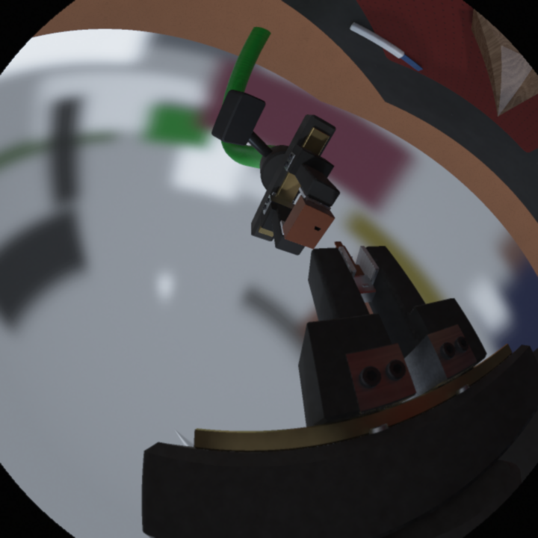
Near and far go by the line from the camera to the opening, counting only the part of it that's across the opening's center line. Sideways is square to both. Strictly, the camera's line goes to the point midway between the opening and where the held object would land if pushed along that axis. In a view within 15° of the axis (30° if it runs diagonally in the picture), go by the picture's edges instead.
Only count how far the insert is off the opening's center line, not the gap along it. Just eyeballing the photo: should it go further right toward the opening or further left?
It should go further left.

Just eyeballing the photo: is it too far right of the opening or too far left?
It's too far right.

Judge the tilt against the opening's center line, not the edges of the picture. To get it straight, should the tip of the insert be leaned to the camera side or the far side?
Lean it 2° to the camera side.

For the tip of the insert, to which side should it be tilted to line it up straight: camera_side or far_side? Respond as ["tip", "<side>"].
["tip", "camera_side"]

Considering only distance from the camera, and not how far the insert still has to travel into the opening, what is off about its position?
It is too close to the camera

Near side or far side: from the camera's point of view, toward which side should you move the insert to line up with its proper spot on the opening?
Far side

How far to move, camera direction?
2.3 mm away from the camera.
